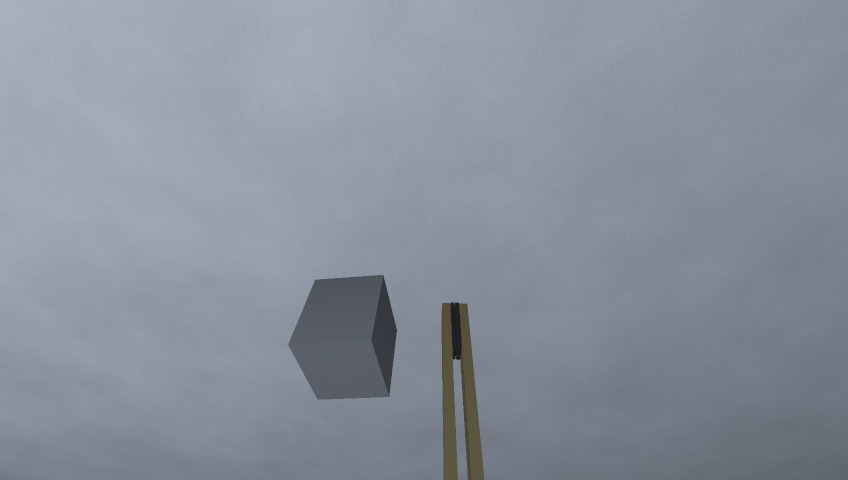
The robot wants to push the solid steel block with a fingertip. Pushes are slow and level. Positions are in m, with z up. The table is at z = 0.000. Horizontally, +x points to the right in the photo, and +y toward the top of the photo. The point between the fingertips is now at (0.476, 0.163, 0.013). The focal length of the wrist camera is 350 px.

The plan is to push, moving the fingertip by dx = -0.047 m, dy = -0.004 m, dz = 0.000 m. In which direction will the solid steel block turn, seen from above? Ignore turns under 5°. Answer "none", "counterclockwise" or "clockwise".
counterclockwise
